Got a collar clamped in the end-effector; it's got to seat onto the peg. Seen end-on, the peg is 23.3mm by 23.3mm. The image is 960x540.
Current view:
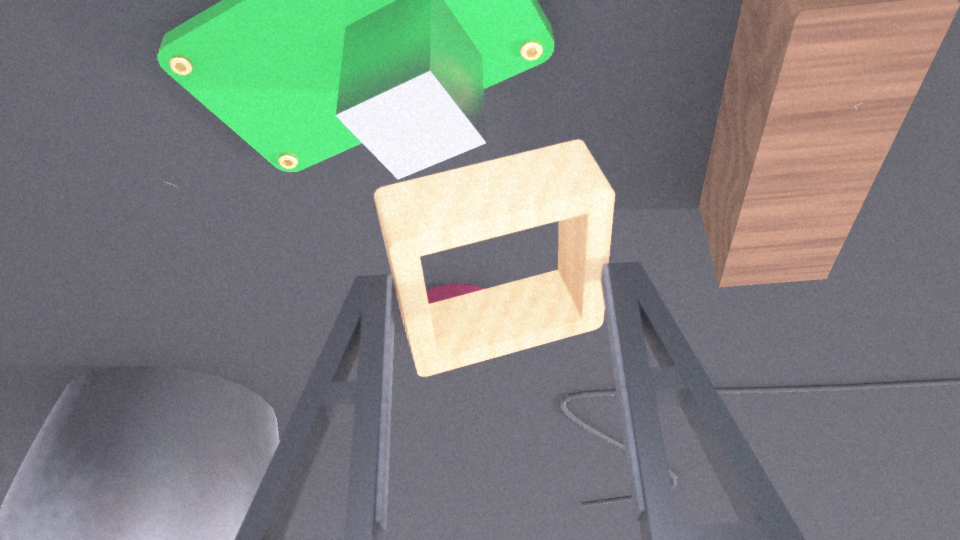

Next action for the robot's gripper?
Swing the collar's tail end 14° left and 8° away from the camera, pivoting on its leading end. Turn it 26° counterclockwise, as seen from its tail end. Shift the collar 13 mm left and 22 mm away from the camera. Then slide it straight on.

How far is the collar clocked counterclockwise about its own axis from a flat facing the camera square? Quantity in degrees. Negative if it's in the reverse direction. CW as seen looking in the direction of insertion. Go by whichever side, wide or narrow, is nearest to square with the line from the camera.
-12
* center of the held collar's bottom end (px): x=486, y=238
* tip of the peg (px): x=412, y=129
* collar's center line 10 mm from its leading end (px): x=505, y=284
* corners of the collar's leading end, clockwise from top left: x=371, y=187, x=584, y=136, x=577, y=278, x=403, y=325
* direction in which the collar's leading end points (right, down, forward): [-0.27, -0.71, 0.65]
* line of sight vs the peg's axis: 45°
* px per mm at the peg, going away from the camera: 3.4
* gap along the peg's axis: 46 mm
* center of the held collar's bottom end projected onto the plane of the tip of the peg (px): x=478, y=47
